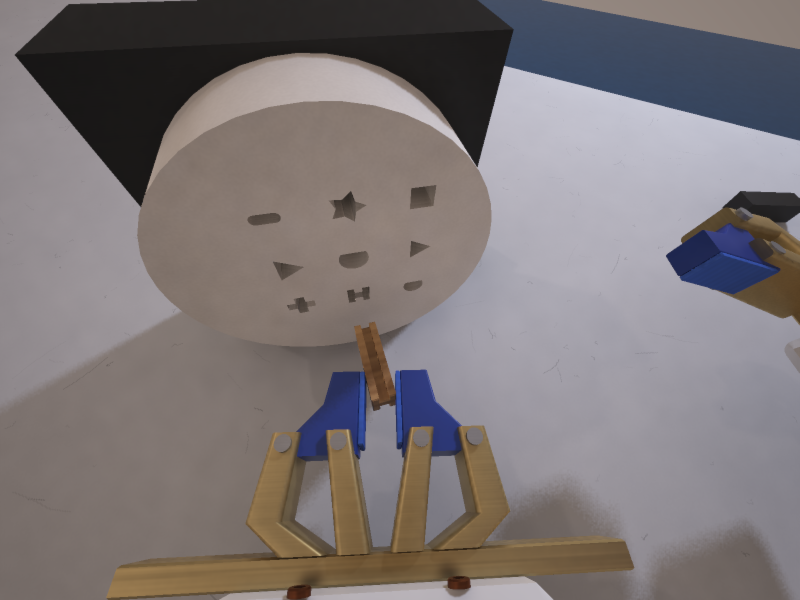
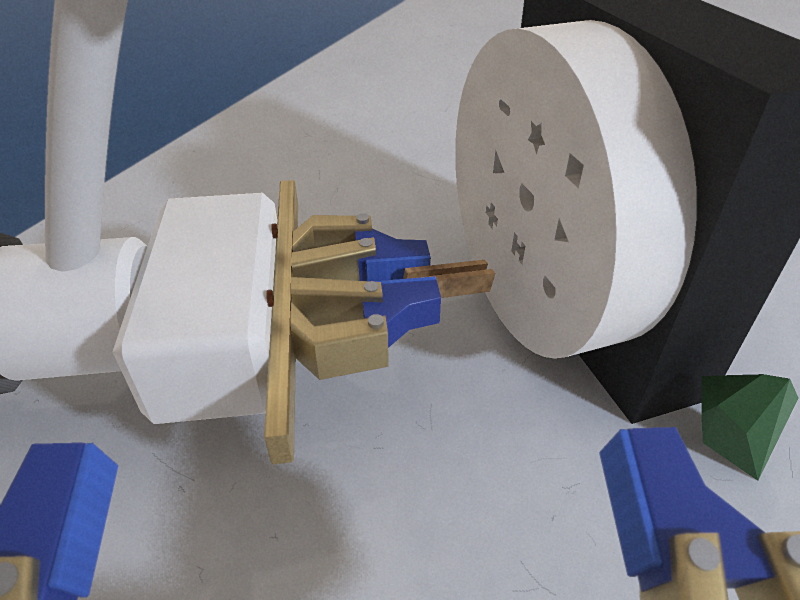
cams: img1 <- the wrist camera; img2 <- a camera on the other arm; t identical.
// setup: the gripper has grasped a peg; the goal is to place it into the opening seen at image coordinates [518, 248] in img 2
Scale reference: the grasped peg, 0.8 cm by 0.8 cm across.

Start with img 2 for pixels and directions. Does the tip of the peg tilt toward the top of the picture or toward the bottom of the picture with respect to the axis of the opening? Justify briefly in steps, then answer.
Tip at (488, 275)
10 mm back along its center line: (462, 278)
If it were straight, that would be at (461, 281)
The difference has a component of 2.6 px toward the top of the picture
At about 2.92 px/mm, that's 2.6 / 2.92 = 0.9 mm
Its rear end leans asin(0.9 / 10) = 5° that way, so its tip points toward the bottom of the picture
Answer: down
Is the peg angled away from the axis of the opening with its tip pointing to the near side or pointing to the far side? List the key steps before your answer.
If it were straight, the peg would be seen about 68° from end-on
It's seen about 60° from end-on
Its rear end leans 68 - 60 = 8° to the near side, so its tip points to the far side
Answer: far side
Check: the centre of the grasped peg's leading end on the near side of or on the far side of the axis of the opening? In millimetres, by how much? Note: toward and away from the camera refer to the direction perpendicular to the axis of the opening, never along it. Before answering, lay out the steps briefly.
Img 2: tip at (488, 275), opening at (518, 248)
Img 1: tip at (365, 329), opening at (359, 294)
Let g be the gap along the axis, d the offset away from img 2's camera, and s the offset downward in img 2
s ≈ 6.8 mm
In img 2 it looks 11.8 mm out along the axis: 0.9 g + 0.43 d - 0.01 s = 11.8
In img 1 it looks -0.4 mm across the axis (right is positive): -0.77 d + 0.63 s = -0.4
Solving: g = 10.3 mm, d = 6.1 mm
Answer: far side, 6.1 mm
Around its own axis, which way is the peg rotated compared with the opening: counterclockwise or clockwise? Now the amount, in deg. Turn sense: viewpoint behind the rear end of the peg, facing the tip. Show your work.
Across its tip, its midline runs from (485, 284) to (490, 266)
Matched to the opening, that would run from (485, 284) to (490, 266)
So it's rolled about 0°
Answer: 0°
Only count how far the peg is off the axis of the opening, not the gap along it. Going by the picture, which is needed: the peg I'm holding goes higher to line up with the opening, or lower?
higher
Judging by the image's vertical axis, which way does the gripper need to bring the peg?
Up
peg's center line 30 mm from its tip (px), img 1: (384, 401)
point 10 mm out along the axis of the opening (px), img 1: (363, 317)
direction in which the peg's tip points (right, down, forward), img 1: [-0.28, -0.71, 0.64]
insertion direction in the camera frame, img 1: [-0.24, -0.81, 0.53]
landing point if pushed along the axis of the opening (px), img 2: (514, 269)
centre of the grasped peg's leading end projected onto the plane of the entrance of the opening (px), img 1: (360, 307)
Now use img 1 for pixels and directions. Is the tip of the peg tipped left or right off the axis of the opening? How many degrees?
left, 2°
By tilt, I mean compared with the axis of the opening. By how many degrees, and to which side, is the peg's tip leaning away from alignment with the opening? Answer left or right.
2 degrees, left
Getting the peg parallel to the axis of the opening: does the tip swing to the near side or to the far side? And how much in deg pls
near side, 9°
